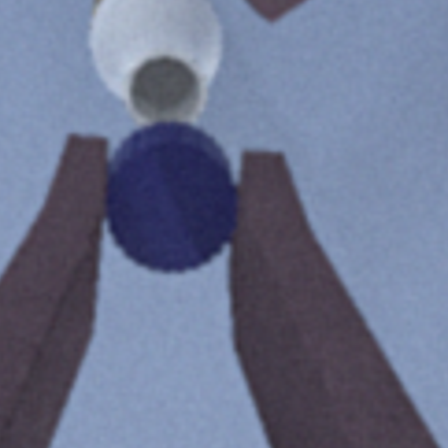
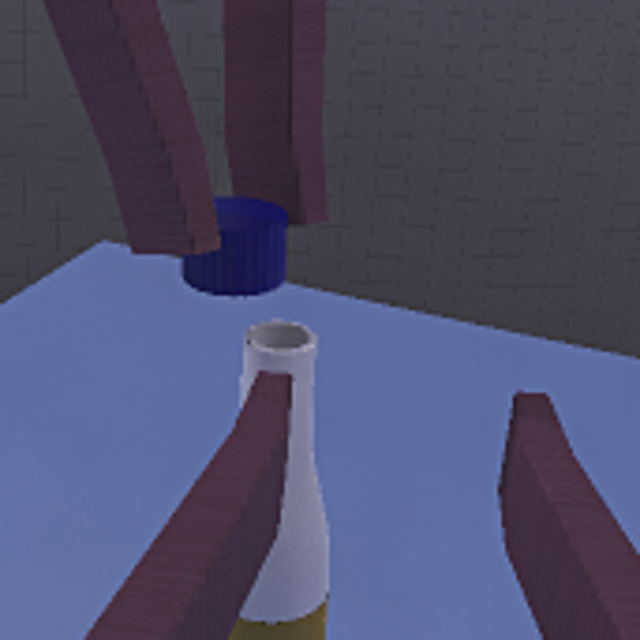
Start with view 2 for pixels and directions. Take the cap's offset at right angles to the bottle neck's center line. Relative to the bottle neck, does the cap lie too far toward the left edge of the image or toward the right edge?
It lies too far toward the left edge.

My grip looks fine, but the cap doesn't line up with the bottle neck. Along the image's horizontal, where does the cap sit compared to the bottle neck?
To the left of it.

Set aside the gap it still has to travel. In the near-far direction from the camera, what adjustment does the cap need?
Move it nearer the camera.
